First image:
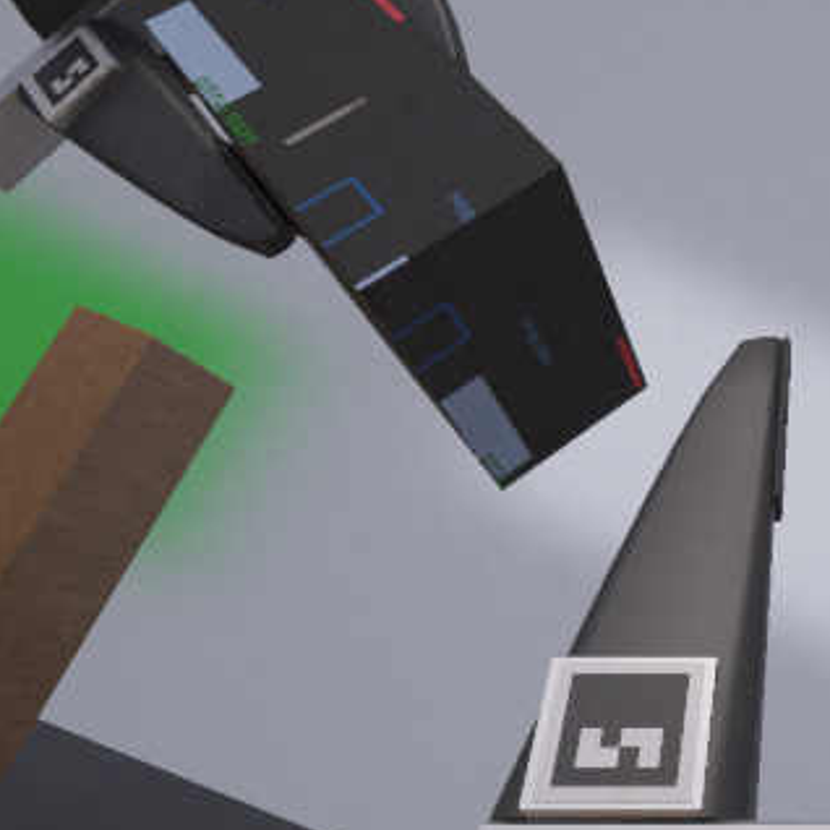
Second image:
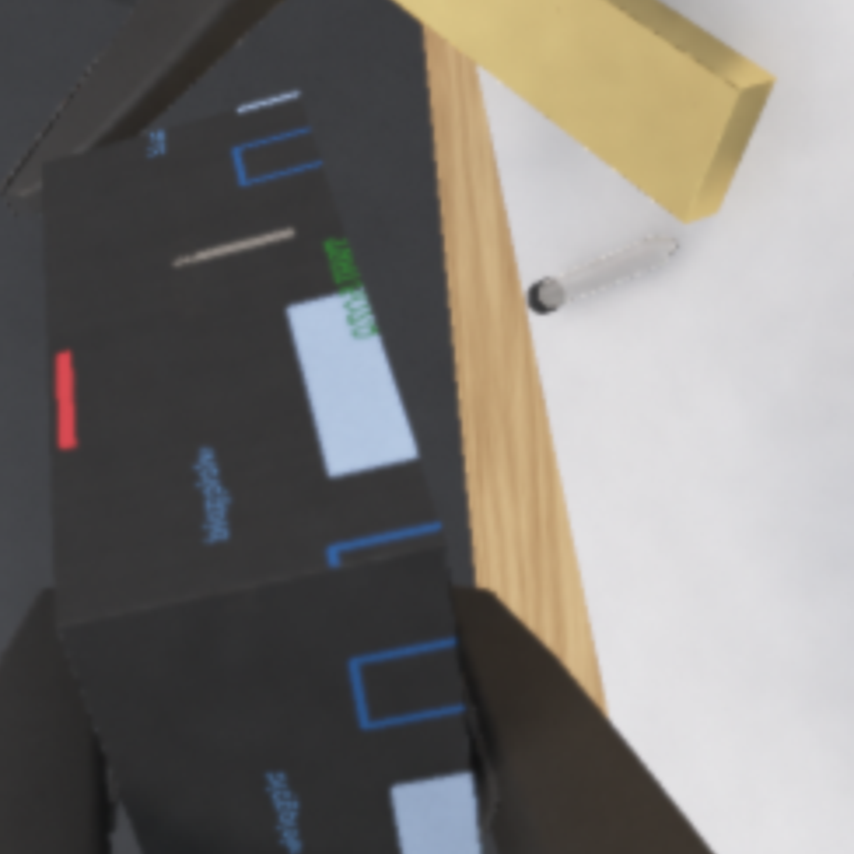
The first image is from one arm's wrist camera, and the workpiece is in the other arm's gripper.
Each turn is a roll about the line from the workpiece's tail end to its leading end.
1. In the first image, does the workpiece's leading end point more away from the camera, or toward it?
toward
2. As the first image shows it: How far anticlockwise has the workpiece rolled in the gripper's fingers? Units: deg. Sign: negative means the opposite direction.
-16
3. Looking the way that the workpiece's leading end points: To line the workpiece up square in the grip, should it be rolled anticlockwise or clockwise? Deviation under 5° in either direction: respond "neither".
clockwise
